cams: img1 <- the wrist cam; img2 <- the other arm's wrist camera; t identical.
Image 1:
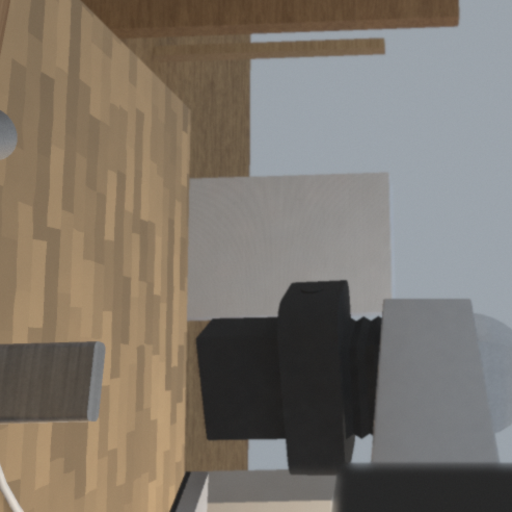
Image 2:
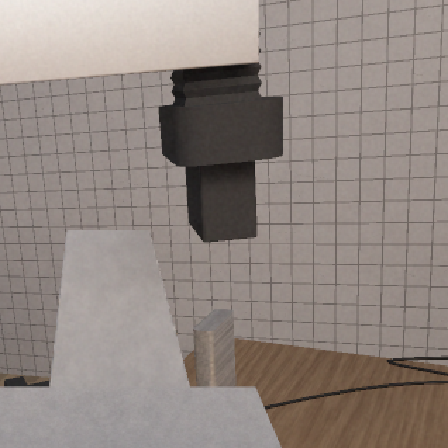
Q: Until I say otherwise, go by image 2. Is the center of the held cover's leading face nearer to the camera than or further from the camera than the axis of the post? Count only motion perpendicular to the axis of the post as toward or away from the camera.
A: nearer
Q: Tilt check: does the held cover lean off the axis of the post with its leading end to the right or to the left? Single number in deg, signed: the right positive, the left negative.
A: 0
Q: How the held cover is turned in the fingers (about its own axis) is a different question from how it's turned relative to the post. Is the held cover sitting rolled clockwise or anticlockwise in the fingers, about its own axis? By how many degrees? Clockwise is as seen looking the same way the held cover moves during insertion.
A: 9° clockwise
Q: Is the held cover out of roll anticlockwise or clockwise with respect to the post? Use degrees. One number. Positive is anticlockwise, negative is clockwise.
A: 31
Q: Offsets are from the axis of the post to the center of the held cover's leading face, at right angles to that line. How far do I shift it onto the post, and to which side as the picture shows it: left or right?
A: 3.0 mm to the left
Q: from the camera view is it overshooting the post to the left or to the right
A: to the right
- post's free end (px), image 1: [96, 381]
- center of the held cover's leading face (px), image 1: [209, 378]
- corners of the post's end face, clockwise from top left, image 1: [95, 340], [106, 344], [98, 421], [86, 420]
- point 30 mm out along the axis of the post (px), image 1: [219, 377]
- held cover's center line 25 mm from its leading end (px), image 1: [310, 376]
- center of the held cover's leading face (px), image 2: [220, 229]
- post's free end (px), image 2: [213, 319]
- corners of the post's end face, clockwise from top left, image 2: [191, 329], [215, 308], [234, 310], [211, 332]
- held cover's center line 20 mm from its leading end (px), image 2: [216, 156]
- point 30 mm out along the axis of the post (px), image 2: [208, 217]
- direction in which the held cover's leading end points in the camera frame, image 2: [0.10, 0.96, 0.26]
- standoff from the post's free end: 26.6 mm
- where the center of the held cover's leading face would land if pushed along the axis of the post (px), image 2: [224, 320]
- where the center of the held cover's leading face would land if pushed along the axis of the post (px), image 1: [102, 381]
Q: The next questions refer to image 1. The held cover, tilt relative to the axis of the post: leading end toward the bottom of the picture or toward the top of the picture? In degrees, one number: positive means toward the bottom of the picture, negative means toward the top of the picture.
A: 0
